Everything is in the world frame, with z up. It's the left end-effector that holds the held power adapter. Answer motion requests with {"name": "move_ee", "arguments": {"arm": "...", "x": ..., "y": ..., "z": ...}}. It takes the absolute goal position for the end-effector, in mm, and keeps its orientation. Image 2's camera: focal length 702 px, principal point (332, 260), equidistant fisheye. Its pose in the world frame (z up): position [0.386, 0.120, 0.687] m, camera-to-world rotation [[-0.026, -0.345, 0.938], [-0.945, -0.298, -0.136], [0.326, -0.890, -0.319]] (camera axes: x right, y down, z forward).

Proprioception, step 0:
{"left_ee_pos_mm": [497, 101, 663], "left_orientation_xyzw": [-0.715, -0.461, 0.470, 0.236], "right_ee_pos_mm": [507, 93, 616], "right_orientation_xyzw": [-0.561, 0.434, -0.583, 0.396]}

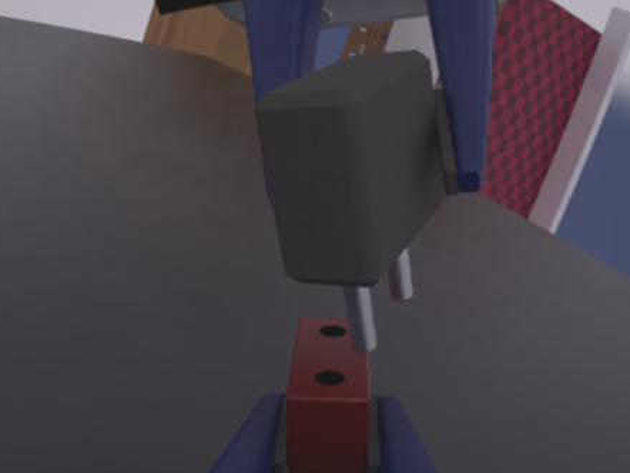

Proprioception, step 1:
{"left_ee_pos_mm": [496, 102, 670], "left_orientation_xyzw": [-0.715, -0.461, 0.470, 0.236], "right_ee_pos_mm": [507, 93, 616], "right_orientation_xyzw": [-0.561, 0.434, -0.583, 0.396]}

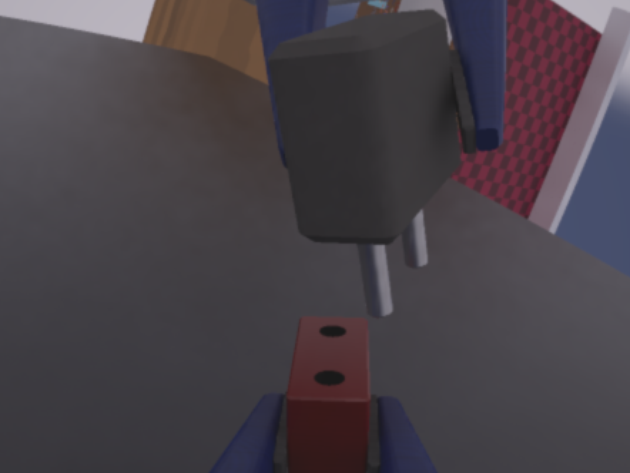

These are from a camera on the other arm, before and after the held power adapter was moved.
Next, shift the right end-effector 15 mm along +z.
{"name": "move_ee", "arguments": {"arm": "right", "x": 507, "y": 93, "z": 631}}
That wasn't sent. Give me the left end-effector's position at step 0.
[497, 101, 663]
